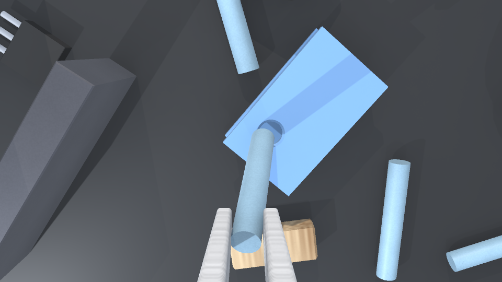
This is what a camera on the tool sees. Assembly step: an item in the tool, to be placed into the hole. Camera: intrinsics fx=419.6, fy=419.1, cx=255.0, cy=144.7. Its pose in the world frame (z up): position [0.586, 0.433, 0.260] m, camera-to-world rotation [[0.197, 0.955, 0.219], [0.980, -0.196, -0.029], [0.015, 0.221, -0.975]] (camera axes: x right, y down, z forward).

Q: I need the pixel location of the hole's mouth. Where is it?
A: (270, 133)

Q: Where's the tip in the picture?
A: (263, 138)

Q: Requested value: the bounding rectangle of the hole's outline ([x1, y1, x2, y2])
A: [258, 121, 282, 145]

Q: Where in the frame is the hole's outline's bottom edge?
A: (270, 145)

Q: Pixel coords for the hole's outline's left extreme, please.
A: (258, 133)

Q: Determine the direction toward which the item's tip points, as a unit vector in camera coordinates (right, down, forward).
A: [0.11, -0.56, 0.82]

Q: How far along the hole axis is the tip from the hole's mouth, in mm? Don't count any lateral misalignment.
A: Unclear when looking along the axis: probably 0 to 14 mm. A look from the side would settle it.

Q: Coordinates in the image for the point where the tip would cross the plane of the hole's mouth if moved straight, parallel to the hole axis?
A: (262, 137)

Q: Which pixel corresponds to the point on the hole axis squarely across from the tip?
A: (271, 134)

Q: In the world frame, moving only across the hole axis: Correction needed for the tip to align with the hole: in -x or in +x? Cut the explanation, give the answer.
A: -x

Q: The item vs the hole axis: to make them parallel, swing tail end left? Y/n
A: no

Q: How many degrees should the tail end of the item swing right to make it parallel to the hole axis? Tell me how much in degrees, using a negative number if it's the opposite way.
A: 7

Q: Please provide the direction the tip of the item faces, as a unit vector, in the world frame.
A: [-0.34, 0.19, -0.92]

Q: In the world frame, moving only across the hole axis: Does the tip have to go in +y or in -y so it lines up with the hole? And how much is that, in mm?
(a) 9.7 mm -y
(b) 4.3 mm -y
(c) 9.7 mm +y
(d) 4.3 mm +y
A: d

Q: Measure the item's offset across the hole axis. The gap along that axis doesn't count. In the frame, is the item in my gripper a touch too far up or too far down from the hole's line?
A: down

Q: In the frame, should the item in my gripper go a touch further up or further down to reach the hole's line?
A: up

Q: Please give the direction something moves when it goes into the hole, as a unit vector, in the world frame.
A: [0.00, 0.00, -1.00]

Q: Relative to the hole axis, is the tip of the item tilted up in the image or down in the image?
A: up

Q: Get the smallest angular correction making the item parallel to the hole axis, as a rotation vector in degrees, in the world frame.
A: [-11, -20, 0]
